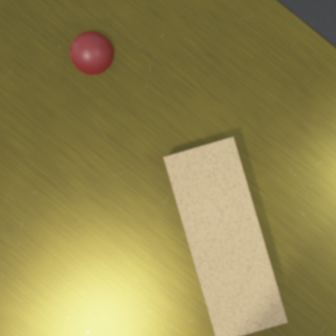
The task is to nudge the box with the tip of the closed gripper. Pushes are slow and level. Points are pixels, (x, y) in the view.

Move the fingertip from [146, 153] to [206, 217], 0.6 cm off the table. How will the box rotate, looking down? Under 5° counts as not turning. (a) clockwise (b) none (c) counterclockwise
a
